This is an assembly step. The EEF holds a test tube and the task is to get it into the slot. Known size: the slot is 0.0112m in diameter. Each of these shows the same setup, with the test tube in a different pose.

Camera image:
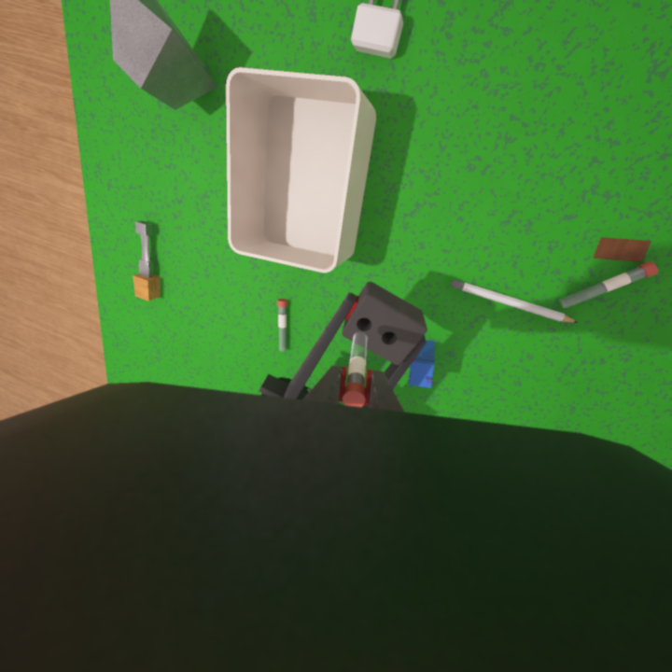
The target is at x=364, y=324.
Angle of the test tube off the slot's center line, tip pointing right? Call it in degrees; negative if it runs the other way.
-1
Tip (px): x=360, y=337
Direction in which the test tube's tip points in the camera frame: [0.12, -0.47, 0.88]

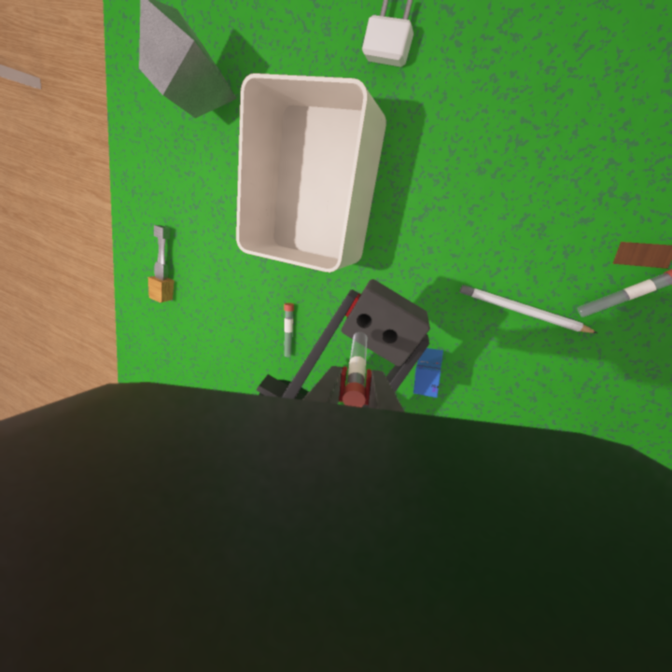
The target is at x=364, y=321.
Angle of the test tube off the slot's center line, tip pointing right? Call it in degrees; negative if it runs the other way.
-6
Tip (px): x=360, y=337
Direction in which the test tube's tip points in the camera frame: [0.12, -0.47, 0.88]

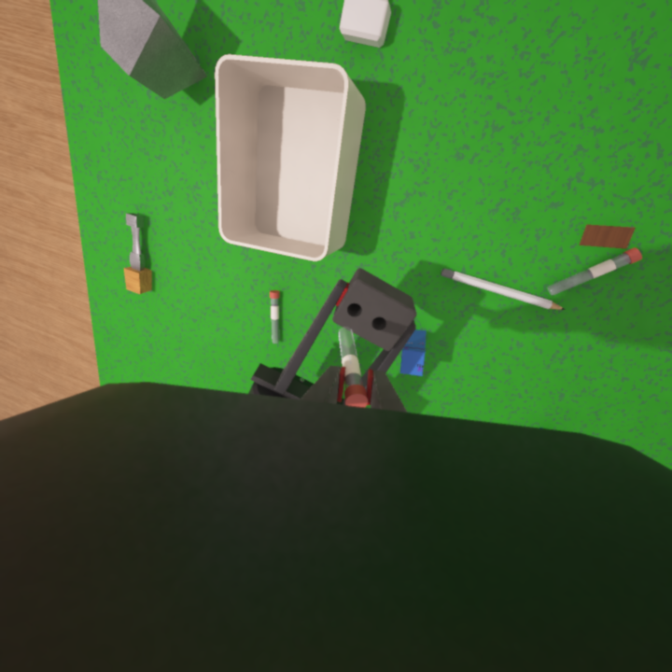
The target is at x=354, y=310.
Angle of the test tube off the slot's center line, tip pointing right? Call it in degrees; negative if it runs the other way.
-11
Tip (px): x=345, y=331
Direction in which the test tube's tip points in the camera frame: [-0.06, -0.54, 0.84]

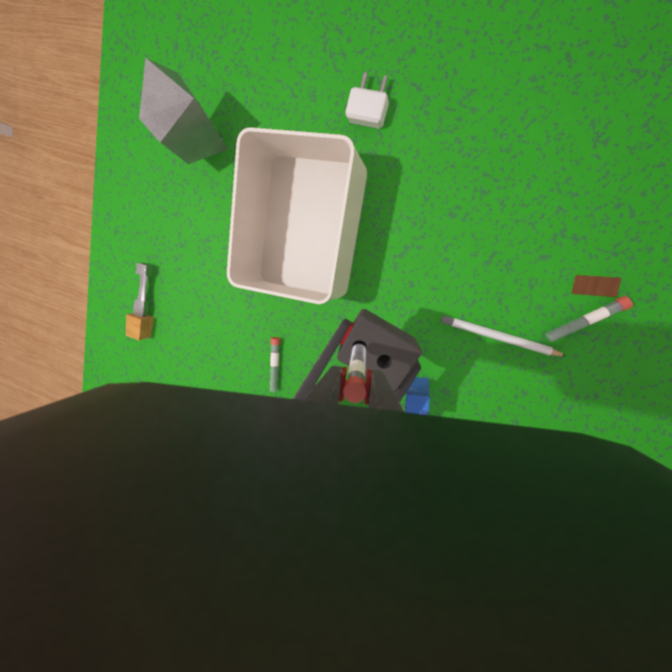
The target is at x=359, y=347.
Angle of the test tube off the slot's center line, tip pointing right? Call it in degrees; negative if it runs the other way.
0
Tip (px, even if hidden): x=359, y=350
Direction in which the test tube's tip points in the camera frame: [0.10, -0.27, 0.96]

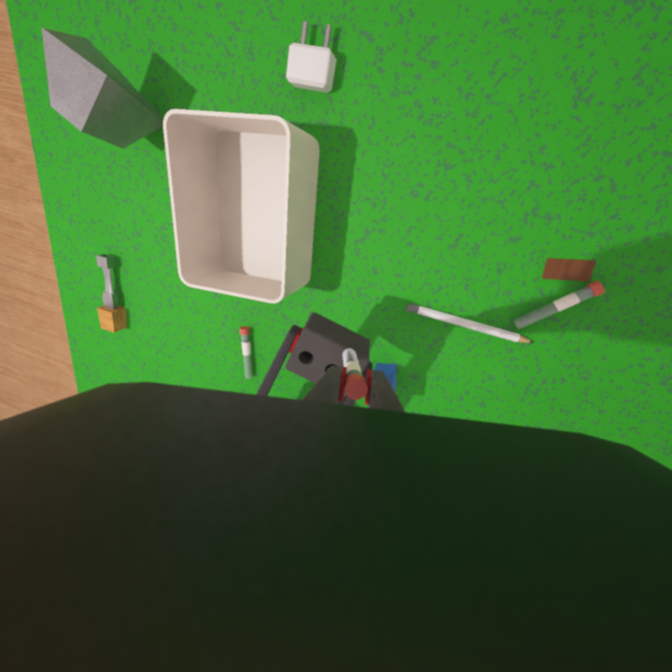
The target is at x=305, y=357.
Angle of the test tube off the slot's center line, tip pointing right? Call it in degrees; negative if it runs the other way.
-3
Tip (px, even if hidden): x=349, y=354
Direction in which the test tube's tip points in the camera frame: [-0.01, -0.20, 0.98]

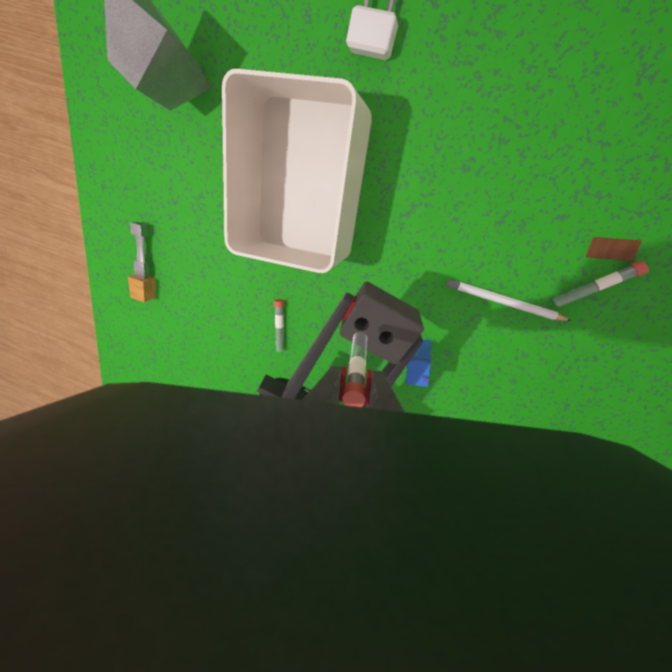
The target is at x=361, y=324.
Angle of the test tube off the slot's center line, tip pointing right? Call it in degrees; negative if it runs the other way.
0
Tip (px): x=360, y=337
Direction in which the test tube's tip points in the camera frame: [0.12, -0.47, 0.88]

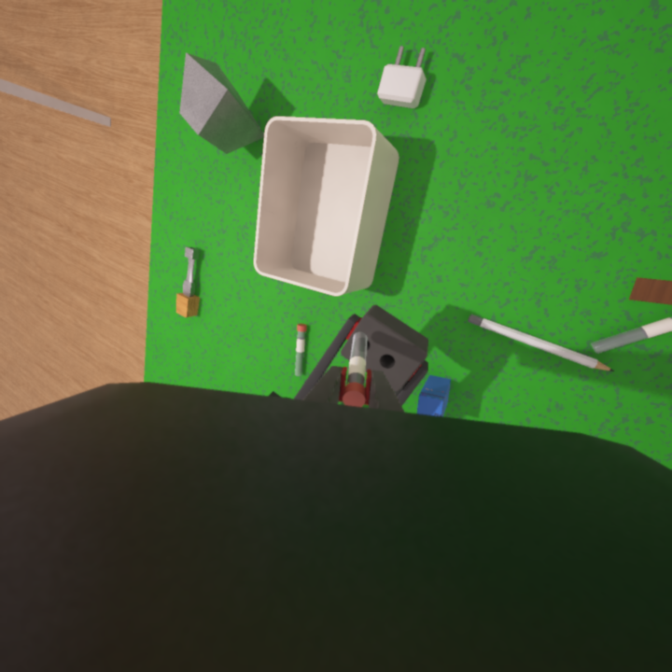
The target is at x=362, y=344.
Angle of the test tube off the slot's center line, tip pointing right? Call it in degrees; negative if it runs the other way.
-11
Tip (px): x=360, y=337
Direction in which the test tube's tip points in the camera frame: [0.12, -0.47, 0.88]

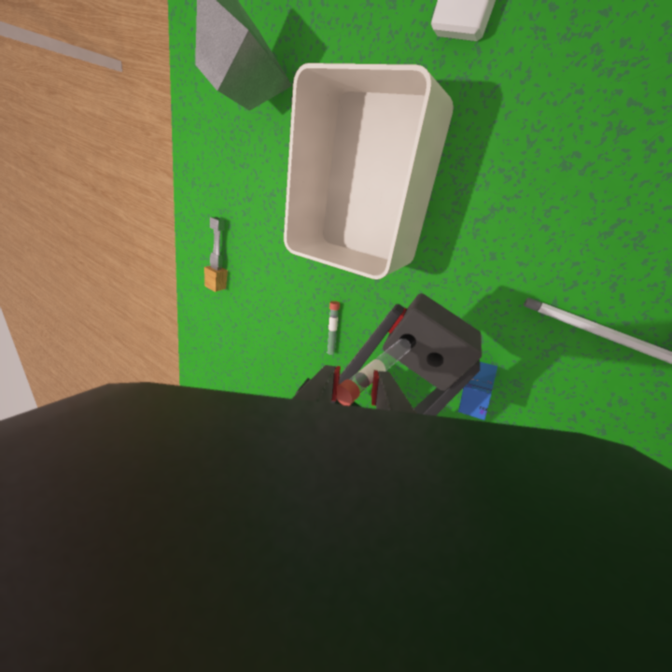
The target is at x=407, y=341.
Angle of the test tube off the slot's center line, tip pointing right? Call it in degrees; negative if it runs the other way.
17
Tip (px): x=404, y=345
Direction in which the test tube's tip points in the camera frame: [0.63, -0.37, 0.69]
